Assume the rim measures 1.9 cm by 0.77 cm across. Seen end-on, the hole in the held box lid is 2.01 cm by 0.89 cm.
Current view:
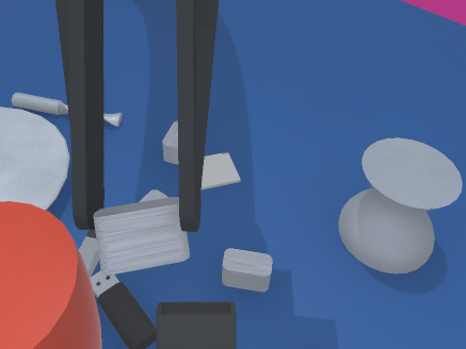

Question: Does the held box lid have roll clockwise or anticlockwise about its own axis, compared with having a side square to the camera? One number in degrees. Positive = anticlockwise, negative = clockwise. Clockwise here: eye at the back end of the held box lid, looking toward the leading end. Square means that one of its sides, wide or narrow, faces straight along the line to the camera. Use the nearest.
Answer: 0
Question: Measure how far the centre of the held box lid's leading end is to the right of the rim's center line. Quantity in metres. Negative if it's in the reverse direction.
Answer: -0.0127
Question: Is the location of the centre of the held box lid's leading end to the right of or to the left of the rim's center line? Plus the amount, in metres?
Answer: 0.0127 m left
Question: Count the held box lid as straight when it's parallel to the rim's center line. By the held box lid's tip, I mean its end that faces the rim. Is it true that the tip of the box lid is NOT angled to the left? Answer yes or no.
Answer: yes
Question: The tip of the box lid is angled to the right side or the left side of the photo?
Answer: It is angled to the right side.
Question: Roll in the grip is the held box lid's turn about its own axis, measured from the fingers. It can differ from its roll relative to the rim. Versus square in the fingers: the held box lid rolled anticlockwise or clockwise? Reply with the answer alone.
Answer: Anticlockwise
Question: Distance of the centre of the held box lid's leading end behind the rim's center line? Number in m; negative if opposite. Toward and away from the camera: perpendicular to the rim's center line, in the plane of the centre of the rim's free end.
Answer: +0.0124
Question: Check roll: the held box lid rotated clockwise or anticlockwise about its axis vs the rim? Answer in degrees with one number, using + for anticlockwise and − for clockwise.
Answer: +9
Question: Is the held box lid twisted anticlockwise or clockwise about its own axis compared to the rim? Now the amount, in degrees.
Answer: 9° anticlockwise
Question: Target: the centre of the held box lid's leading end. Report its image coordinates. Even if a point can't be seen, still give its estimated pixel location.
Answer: (145, 261)
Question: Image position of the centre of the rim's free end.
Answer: (196, 308)
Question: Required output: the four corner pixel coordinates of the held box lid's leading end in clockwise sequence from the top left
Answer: (102, 263), (185, 248), (191, 260), (100, 277)
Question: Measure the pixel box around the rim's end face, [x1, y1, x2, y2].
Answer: [155, 301, 236, 315]
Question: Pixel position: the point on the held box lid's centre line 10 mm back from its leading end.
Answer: (140, 225)
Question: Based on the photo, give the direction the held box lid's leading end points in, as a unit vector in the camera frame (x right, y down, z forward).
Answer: [0.14, 0.99, 0.00]
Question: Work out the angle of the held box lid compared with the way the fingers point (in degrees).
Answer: 8
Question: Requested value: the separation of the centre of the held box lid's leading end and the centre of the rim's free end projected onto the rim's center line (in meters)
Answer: 0.0078
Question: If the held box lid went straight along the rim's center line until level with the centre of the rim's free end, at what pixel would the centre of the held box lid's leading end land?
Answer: (146, 290)
